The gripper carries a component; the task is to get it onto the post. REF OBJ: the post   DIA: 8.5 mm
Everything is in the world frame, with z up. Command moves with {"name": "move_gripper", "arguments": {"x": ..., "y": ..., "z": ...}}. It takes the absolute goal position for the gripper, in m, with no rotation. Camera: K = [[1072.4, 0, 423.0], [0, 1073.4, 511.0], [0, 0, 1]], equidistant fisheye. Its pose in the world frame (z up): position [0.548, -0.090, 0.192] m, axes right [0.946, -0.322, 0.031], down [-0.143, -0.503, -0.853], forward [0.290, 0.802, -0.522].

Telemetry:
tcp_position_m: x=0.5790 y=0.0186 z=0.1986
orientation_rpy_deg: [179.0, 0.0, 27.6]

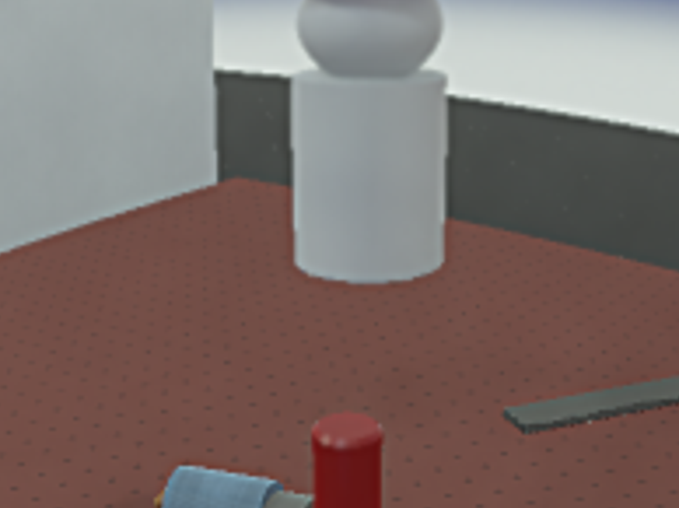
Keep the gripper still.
{"name": "move_gripper", "arguments": {"x": 0.5790, "y": 0.0186, "z": 0.1986}}
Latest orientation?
[179.0, 0.0, 27.6]
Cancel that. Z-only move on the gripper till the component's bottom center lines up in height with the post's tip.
{"name": "move_gripper", "arguments": {"x": 0.5790, "y": 0.0186, "z": 0.1771}}
